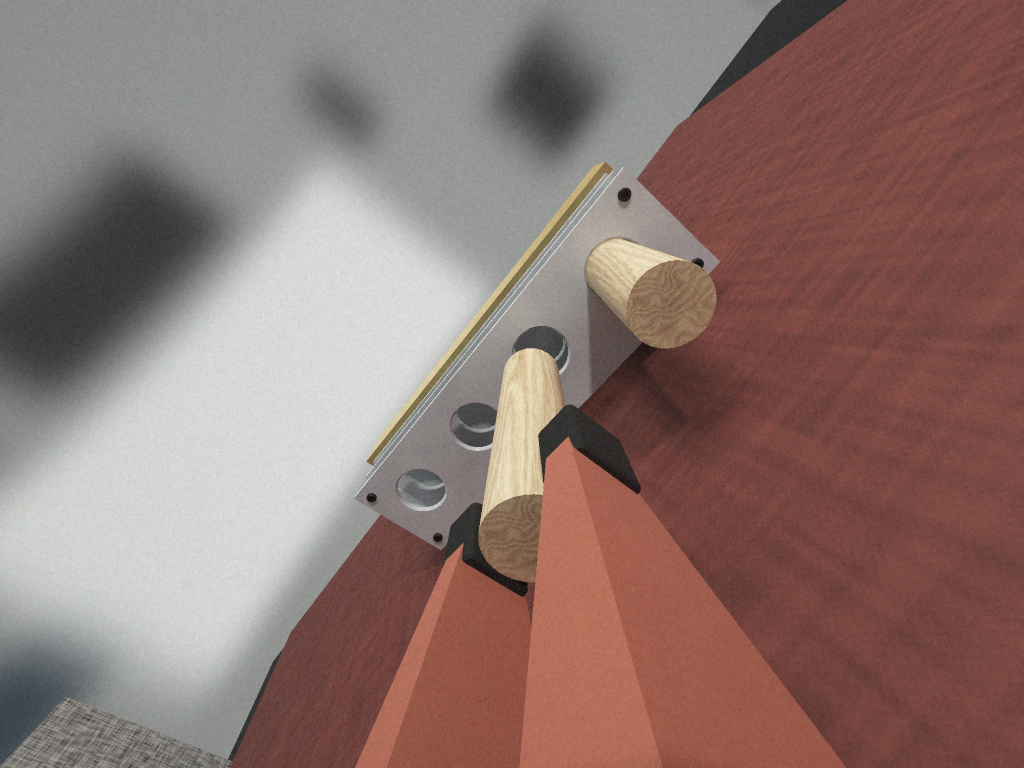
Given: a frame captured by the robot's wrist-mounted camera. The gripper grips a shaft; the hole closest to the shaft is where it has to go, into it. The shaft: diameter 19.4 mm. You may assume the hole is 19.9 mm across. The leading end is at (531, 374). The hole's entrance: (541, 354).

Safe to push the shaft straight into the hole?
No. Move the shaft 4.6 mm right and 4.2 mm toward the camera. Then slide it straight in.
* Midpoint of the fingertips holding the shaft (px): (531, 487)
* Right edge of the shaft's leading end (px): (558, 371)
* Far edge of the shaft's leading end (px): (535, 399)
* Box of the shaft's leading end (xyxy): [503, 348, 558, 400]
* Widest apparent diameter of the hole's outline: 55 px
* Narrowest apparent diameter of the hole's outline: 52 px
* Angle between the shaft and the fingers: 2°
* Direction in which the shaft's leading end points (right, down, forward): [0.04, -0.38, 0.93]
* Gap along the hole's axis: 7.8 mm
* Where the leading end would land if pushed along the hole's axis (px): (530, 367)
